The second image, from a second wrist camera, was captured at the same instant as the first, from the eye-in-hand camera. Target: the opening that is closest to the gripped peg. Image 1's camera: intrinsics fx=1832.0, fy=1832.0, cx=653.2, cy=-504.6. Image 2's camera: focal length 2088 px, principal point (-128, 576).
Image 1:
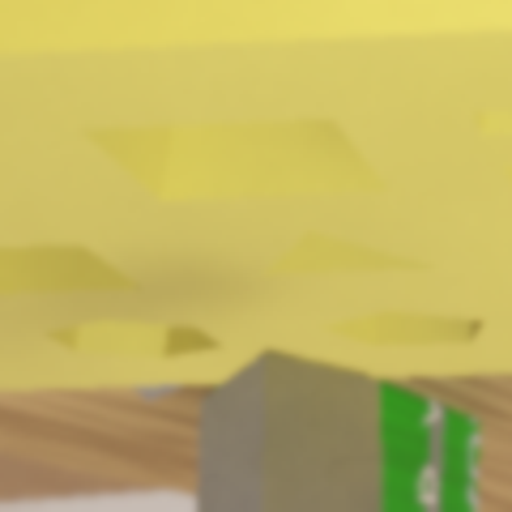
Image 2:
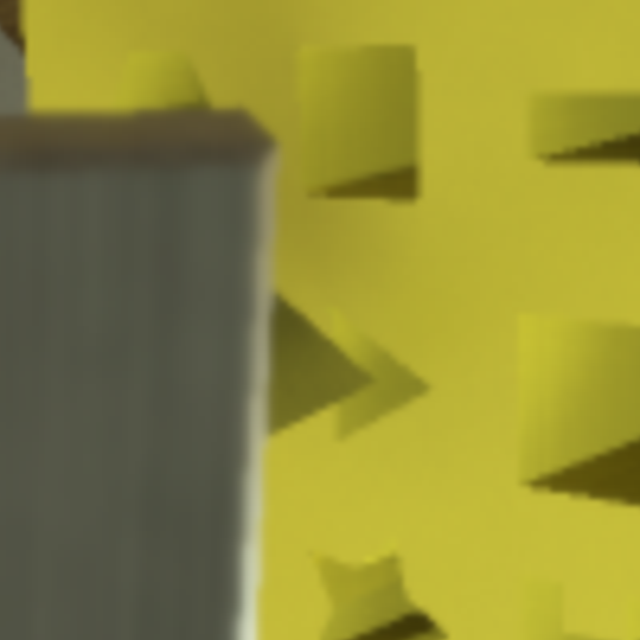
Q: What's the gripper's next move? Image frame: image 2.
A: Swing the gripped peg's rear end 6° up in the image, pivoting on its tip. Twist it 6° counterclockwise, as seen from its rear end. Move the gripped peg 3.0 mm down in the image and 1.4 mm away from the camera. Then push it straight in.
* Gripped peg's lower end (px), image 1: (282, 370)
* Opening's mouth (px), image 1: (337, 258)
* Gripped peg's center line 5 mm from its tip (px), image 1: (281, 445)
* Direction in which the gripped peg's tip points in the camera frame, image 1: [-0.11, -0.78, 0.61]
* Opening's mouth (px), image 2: (365, 379)
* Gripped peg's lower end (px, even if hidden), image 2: (313, 362)
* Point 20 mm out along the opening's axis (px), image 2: (221, 426)
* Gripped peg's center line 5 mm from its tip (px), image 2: (278, 380)
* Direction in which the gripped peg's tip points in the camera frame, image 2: [0.75, -0.37, 0.55]
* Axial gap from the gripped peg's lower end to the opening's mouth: 7.7 mm
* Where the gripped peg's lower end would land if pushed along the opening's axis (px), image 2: (367, 346)
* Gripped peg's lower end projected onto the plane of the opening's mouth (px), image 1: (293, 259)
